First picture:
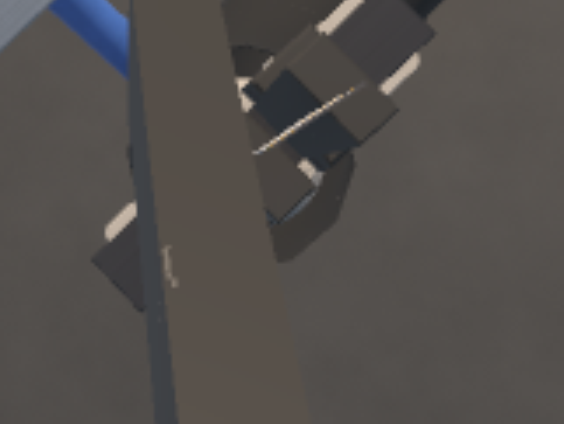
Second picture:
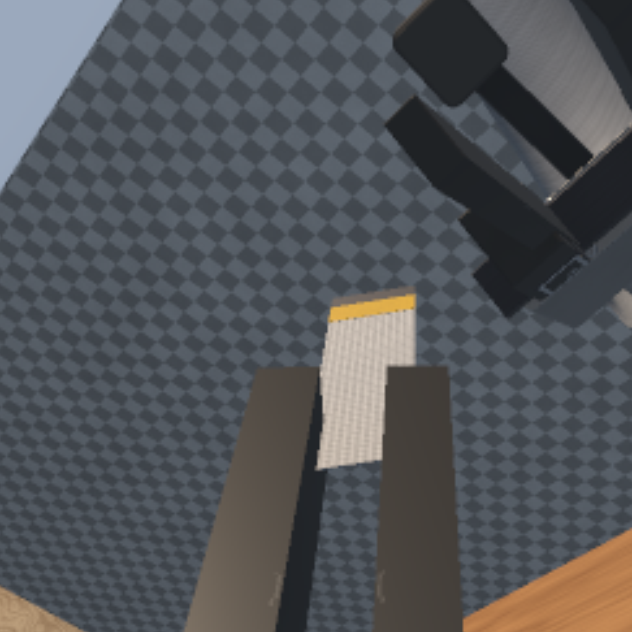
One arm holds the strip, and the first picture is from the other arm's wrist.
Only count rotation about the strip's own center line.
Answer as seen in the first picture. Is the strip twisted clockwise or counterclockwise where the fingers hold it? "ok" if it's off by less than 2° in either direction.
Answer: Clockwise

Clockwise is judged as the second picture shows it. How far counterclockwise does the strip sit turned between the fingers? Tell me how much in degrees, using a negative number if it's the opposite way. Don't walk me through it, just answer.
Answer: +9

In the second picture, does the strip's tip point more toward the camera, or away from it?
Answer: Away
